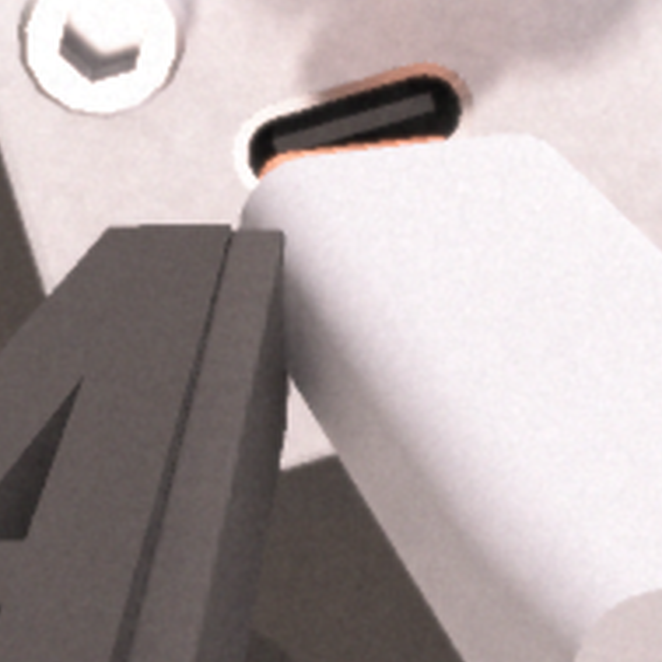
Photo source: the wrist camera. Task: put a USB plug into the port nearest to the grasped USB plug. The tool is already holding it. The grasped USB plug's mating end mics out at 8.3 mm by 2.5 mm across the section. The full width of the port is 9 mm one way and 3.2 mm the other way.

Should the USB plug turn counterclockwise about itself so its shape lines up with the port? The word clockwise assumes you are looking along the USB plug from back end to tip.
yes
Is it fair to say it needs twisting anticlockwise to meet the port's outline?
Yes
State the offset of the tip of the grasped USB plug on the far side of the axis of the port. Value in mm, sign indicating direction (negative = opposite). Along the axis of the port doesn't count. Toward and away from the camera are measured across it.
0
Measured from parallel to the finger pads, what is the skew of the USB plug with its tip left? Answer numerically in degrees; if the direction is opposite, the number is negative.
+18
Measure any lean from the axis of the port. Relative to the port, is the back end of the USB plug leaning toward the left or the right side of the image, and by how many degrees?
Toward the right side, 12 degrees
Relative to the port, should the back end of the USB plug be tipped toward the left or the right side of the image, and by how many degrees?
Toward the left side, 12 degrees
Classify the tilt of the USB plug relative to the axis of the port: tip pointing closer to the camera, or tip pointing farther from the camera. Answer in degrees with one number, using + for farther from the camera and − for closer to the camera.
+3
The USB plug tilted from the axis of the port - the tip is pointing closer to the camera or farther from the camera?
farther
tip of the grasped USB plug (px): (359, 174)
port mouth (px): (354, 131)
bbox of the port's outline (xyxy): [246, 74, 461, 189]
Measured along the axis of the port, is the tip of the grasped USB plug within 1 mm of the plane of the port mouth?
no
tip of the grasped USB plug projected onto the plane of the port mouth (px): (356, 134)
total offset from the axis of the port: 0 mm
